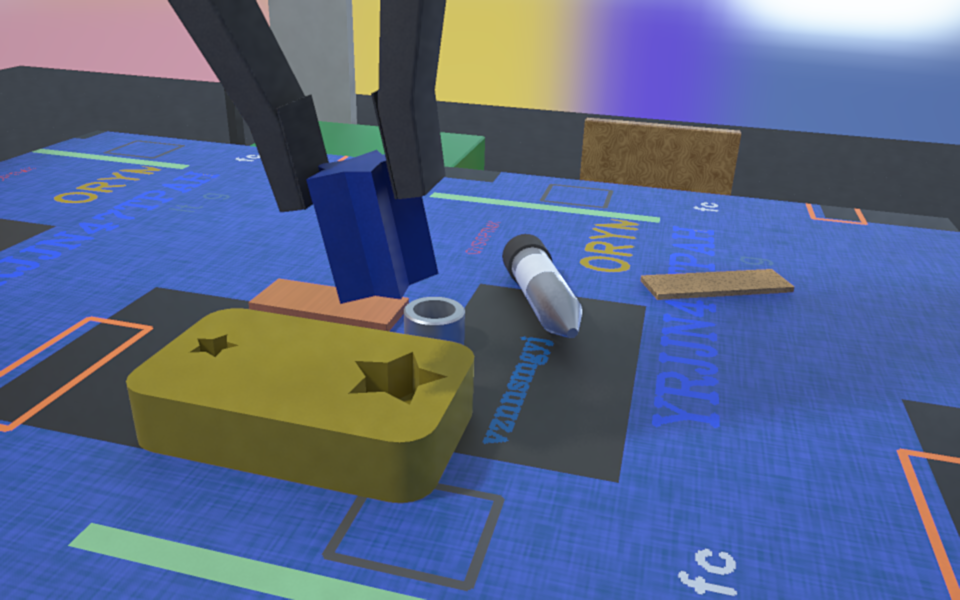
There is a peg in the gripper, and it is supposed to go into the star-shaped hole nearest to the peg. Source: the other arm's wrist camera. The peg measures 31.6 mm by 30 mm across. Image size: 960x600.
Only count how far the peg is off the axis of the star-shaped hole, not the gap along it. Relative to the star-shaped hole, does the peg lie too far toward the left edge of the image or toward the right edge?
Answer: It lies too far toward the left edge.
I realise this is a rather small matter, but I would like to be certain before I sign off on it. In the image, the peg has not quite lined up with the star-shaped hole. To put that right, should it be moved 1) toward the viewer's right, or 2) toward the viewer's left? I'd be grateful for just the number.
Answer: 1
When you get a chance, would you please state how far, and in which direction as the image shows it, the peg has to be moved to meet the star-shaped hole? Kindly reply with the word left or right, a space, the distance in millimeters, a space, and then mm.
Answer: right 2 mm
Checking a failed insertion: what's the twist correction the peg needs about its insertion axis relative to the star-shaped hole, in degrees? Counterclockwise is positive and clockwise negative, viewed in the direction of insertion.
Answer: -2°
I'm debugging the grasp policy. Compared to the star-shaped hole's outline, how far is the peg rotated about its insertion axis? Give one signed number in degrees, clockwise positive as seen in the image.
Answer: -2°
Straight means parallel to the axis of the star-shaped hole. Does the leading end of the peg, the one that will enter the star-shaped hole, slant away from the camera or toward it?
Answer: toward
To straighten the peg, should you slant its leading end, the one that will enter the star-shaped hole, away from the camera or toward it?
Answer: away
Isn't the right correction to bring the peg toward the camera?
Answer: No
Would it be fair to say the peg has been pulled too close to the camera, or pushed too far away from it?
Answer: pulled
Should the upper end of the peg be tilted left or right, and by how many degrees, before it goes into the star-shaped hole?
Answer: Right, 11 degrees
